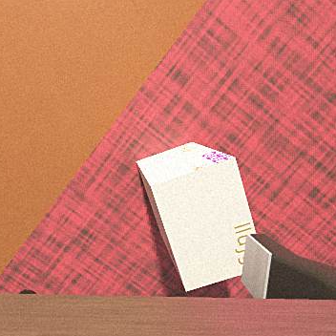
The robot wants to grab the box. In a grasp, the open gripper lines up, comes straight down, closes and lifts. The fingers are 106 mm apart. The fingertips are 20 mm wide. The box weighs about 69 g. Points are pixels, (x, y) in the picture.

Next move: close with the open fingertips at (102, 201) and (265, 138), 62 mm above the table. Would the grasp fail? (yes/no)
no
